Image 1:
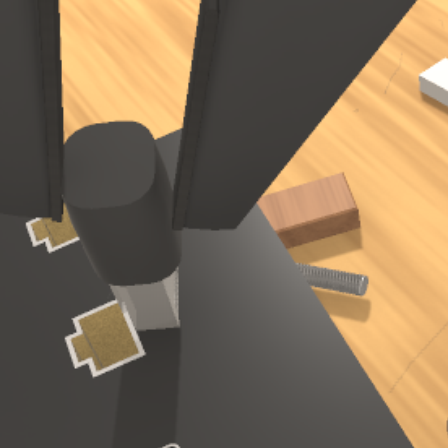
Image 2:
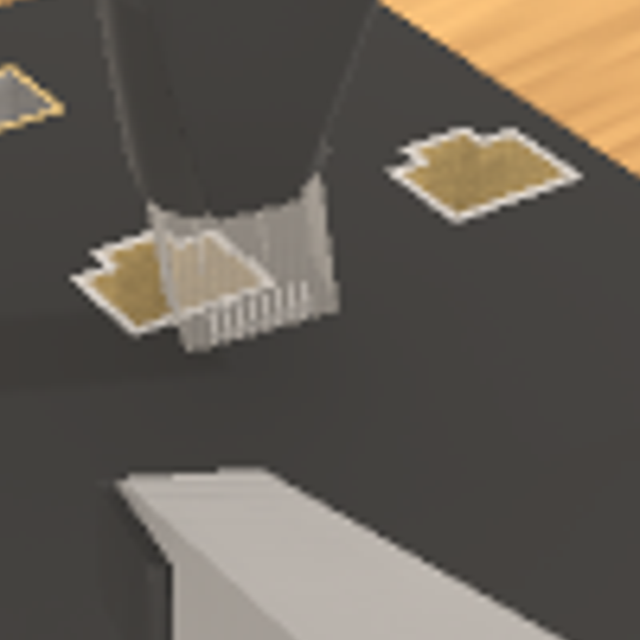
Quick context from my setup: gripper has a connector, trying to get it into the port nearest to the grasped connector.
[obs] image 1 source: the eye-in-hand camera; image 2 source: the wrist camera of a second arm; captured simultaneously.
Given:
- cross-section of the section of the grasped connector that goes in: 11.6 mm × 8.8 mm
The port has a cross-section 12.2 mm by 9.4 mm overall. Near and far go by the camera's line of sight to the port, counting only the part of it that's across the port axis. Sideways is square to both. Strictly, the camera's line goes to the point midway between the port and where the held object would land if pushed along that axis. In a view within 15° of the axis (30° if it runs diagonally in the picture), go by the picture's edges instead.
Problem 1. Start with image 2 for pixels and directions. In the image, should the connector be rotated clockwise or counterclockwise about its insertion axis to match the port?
counterclockwise
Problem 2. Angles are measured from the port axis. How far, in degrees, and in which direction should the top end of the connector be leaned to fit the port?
11° to the right
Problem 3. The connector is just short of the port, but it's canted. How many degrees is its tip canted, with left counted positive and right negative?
-11°
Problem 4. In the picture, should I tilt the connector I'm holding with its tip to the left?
Yes
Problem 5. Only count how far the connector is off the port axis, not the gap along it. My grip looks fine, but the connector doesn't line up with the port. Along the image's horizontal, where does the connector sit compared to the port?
To the right of it.
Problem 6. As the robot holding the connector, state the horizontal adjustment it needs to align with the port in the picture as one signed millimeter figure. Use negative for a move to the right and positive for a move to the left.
+6 mm
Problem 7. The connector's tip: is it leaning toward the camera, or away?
away
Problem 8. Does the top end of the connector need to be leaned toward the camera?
No
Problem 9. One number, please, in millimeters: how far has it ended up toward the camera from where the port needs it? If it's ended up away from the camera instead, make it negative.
+8 mm
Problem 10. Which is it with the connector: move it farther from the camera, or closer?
Move it farther from the camera, 8 mm.
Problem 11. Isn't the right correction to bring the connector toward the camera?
No
